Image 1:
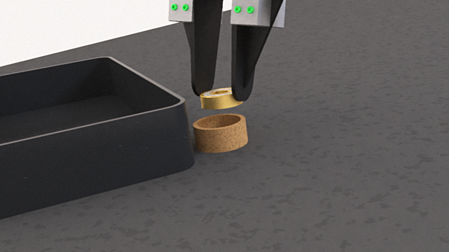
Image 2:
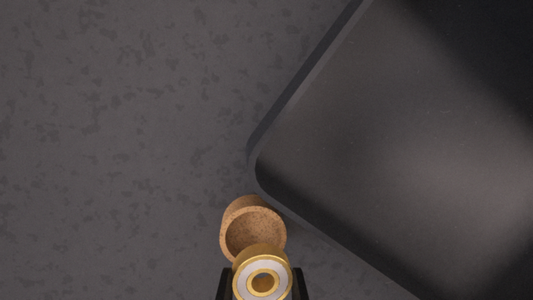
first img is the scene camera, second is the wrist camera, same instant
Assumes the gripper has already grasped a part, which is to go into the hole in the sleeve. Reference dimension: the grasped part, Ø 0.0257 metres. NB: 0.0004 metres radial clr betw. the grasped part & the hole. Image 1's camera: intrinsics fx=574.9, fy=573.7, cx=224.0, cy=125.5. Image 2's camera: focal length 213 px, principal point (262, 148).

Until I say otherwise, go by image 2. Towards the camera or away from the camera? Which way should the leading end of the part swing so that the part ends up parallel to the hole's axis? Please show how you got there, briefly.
If it were straight, the part would be seen about 39° from end-on
It's seen about 41° from end-on
Its tail end leans 41 - 39 = 2° away from the camera, so its leading end points towards the camera
Answer: away
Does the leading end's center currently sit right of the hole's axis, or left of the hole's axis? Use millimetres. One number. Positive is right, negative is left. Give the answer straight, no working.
1.8
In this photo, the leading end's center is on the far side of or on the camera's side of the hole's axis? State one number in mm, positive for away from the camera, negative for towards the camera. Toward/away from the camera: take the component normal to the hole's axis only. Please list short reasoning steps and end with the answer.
Image 2: leading end at (260, 268), hole at (253, 237)
Image 1: leading end at (222, 104), hole at (218, 121)
Let g be the gap along the axis, d the offset away from image 2's camera, and s the offset to the right in image 2
s ≈ 1.8 mm
In image 2 it looks 13.0 mm out along the axis: 0.53 g + 0.85 d - 0.01 s = 13.0
In image 1 it looks 10.1 mm out along the axis: 0.96 g + 0.25 d + 0.13 s = 10.1
Solving: g = 7.5 mm, d = 10.6 mm
Answer: 10.6
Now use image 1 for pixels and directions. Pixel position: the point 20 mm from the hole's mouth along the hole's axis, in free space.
(214, 89)
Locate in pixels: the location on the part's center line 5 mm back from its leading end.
(221, 96)
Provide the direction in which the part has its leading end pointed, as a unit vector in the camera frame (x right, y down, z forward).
[0.13, 0.96, 0.24]
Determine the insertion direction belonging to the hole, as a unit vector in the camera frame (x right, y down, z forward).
[0.13, 0.95, 0.29]
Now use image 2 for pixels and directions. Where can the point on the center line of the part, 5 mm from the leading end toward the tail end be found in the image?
(262, 277)
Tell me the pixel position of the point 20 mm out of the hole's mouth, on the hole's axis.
(256, 267)
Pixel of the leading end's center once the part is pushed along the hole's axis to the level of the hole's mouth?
(259, 257)
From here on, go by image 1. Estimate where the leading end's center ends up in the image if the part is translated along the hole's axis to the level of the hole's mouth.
(223, 116)
